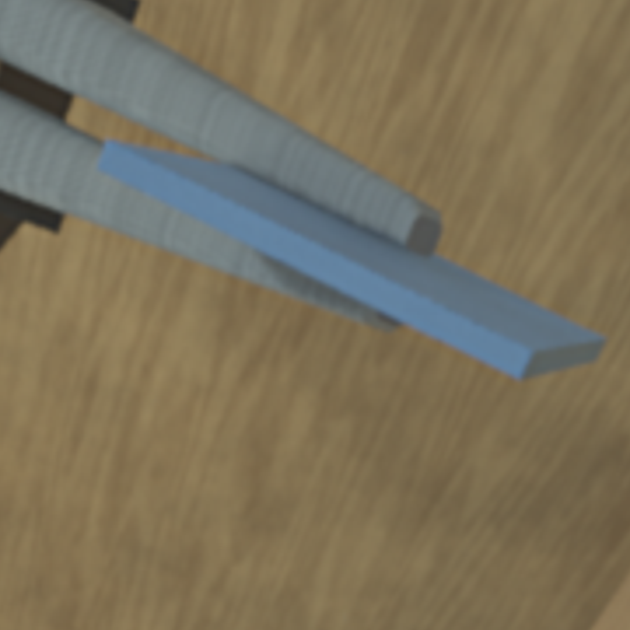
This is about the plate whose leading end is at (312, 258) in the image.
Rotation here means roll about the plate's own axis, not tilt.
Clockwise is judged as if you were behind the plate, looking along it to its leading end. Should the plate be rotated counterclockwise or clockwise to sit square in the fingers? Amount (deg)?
clockwise, 2 deg
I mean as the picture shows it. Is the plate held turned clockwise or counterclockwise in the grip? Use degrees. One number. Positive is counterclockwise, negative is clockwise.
-2
